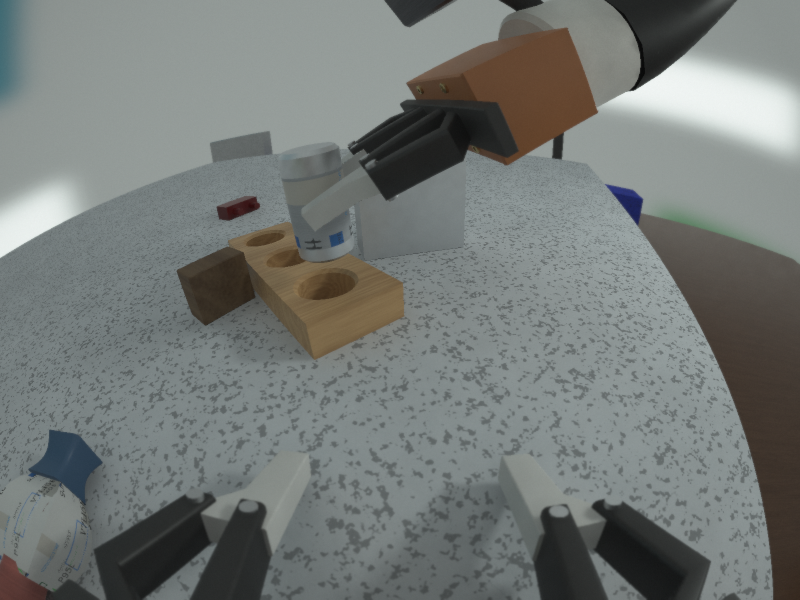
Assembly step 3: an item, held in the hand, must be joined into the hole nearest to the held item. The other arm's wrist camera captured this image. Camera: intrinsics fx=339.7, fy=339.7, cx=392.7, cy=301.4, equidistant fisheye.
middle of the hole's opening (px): (325, 282)
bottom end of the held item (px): (327, 251)
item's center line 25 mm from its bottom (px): (317, 204)
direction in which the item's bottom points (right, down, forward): [0.10, 0.82, 0.57]
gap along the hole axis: 1.63 cm
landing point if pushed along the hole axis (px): (331, 280)
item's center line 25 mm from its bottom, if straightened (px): (321, 203)
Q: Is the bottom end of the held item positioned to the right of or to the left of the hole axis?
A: right
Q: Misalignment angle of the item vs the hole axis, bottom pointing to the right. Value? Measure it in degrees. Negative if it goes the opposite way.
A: 4
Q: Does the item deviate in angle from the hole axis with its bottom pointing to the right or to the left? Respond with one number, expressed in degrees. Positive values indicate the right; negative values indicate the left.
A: 4
